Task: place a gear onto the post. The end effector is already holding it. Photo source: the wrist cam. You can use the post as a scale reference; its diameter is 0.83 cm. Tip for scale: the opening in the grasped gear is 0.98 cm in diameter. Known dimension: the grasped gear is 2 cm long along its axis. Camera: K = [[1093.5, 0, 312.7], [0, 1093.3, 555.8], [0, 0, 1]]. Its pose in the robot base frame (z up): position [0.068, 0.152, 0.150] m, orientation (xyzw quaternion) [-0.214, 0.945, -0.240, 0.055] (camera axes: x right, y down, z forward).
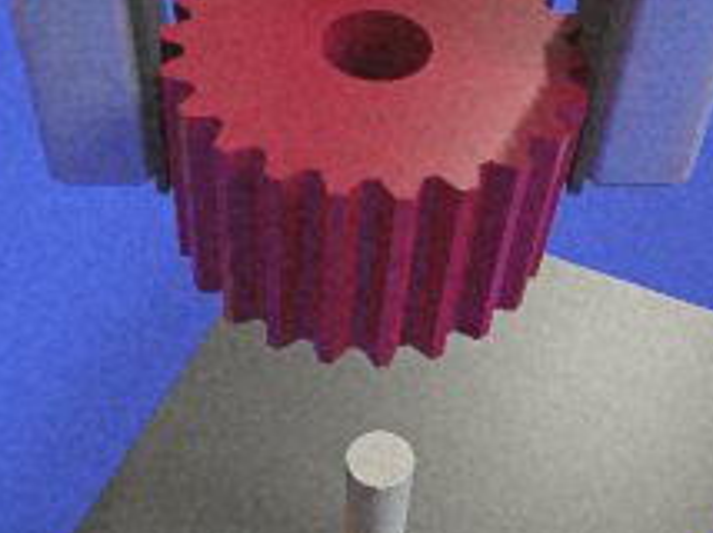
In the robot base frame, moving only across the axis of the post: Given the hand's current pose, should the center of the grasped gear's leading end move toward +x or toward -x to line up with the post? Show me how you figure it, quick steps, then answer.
Move to the right ≈ 4.2 mm, along [-0.93, -0.36, 0.00]
Move away from the viewer ≈ -8.1 mm, along [0.36, -0.93, 0.00]
x: 4.2 × -0.93 + -8.1 × 0.36 = -6.8 mm
Answer: -x
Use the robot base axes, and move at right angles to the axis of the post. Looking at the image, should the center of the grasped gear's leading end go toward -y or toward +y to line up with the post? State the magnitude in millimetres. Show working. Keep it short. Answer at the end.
Move to the right ≈ 4.2 mm, along [-0.93, -0.36, 0.00]
Move away from the viewer ≈ -8.1 mm, along [0.36, -0.93, 0.00]
y: 4.2 × -0.36 + -8.1 × -0.93 = 6.0 mm
Answer: 6.0 mm +y
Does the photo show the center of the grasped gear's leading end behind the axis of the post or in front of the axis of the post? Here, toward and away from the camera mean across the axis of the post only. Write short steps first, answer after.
Lower end at [360, 224], post at [380, 459]
Gap along the axis ≈ 30.7 mm
Pushed straight on, it lands at [351, 403]
Its miss has a component of 53.2 px away from the viewer
Scale that way ≈ 6.55 px/mm
Offset = 53.2 / 6.55 = 8.1 mm
Answer: Behind
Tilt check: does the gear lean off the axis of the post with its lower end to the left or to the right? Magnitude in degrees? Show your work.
Lower end at [360, 224]
20 mm back along its center line: [376, 49]
If it were straight, that would be at [369, 52]
The difference has a component of 6.8 px to the right
At about 11.52 px/mm, that's 6.8 / 11.52 = 0.6 mm
Its upper end leans asin(0.6 / 20) = 2° that way, so its lower end points to the left
Answer: 2° left
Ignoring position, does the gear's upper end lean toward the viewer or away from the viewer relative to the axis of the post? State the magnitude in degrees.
1° away
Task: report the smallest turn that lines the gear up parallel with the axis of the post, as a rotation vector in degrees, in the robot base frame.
[-2, 1, 0]
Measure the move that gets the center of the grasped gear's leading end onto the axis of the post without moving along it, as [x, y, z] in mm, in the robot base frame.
[-6.8, 6.1, 0.0]
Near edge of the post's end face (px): [378, 487]
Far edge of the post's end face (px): [382, 431]
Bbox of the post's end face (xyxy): [347, 431, 414, 487]
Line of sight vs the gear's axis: 47°
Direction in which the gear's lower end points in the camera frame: [-0.03, 0.49, 0.87]
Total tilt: 2°
